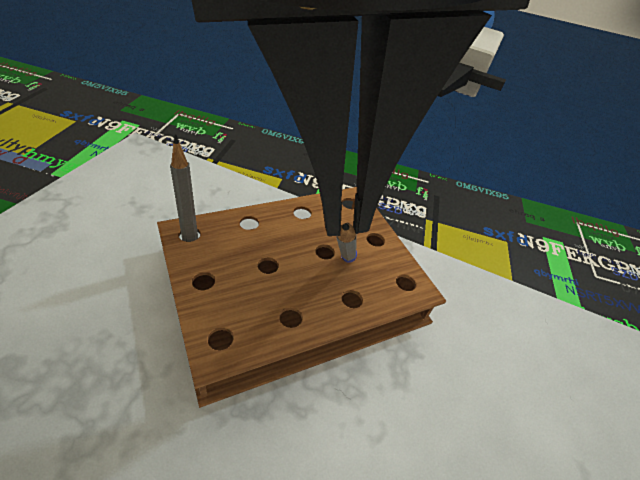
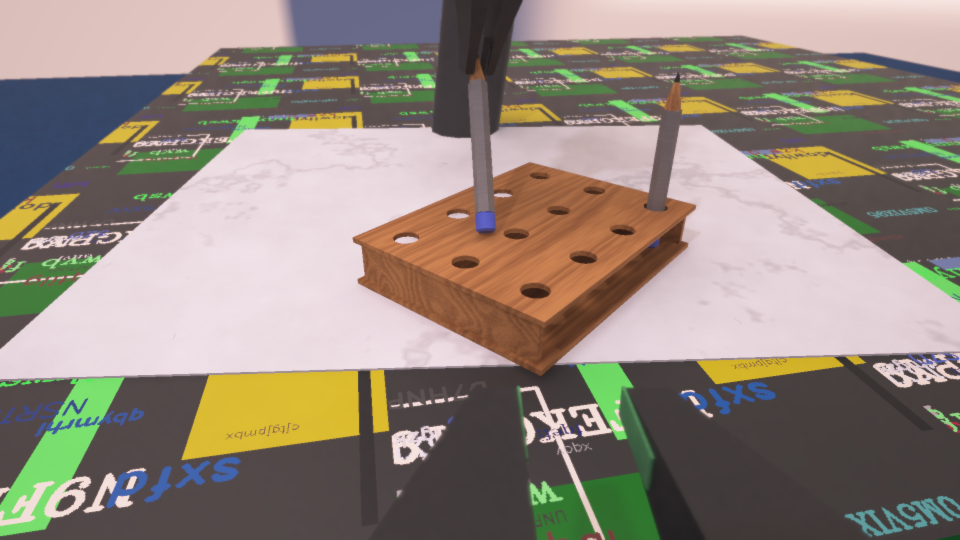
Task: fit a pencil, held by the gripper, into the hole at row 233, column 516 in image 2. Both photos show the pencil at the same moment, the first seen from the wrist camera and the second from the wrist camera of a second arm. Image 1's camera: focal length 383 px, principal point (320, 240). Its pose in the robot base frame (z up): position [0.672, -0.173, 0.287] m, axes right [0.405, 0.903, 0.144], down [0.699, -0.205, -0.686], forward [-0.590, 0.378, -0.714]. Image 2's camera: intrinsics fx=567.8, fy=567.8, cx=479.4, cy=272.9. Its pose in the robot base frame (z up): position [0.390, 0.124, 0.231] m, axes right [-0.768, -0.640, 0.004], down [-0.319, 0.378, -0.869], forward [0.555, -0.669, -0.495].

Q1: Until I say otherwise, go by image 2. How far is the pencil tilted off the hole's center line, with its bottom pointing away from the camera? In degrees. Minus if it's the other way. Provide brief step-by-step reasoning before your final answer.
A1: If it were straight, the pencil would be seen about 65° from end-on
It's seen about 101° from end-on
Its tail end leans 101 - 65 = 36° further from the camera, so its bottom points nearer to the camera
Answer: -36
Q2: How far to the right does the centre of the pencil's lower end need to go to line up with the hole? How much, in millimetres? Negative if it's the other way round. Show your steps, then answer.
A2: Bottom at (486, 232), hole at (516, 233)
Gap along the axis ≈ 2.4 mm
Pushed straight in, it lands at (486, 236)
Its miss has a component of 30.0 px to the left
Scale that way ≈ 2.07 px/mm
Offset = 30.0 / 2.07 = 14.5 mm
Answer: +14.5
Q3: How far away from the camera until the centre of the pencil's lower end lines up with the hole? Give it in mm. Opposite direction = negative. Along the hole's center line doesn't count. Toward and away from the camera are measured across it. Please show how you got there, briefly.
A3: Image 2: bottom at (486, 232), hole at (516, 233)
Image 1: bottom at (349, 255), hole at (325, 251)
Let g be the gap along the axis, d the offset away from image 2's camera, and s the offset to the right in image 2
s ≈ -14.5 mm
In image 2 it looks 0.1 mm out along the axis: 0.9 g + 0.43 d + 0.01 s = 0.1
In image 1 it looks 1.2 mm out along the axis: 0.68 g - 0.69 d + 0.23 s = 1.2
Solving: g = 2.3 mm, d = -4.3 mm
Answer: +4.3
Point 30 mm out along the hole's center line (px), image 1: (333, 216)
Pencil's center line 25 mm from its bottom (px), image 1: (348, 249)
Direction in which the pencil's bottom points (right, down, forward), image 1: [0.09, 0.17, 0.98]
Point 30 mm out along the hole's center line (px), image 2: (518, 174)
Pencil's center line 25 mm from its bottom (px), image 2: (483, 181)
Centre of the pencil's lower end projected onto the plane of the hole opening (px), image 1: (348, 257)
